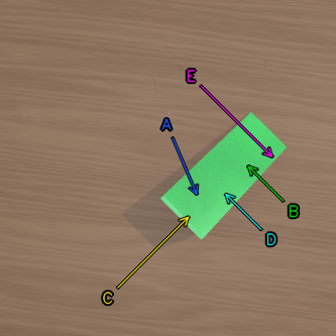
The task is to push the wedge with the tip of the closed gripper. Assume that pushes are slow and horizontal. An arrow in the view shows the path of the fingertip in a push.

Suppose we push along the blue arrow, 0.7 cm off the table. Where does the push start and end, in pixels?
From (172, 137) to (196, 193)

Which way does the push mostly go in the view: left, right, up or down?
down

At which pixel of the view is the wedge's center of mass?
(214, 183)

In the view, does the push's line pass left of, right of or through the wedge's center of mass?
Left of it

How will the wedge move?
It slides, and turns counterclockwise by about 25° (seen from above).
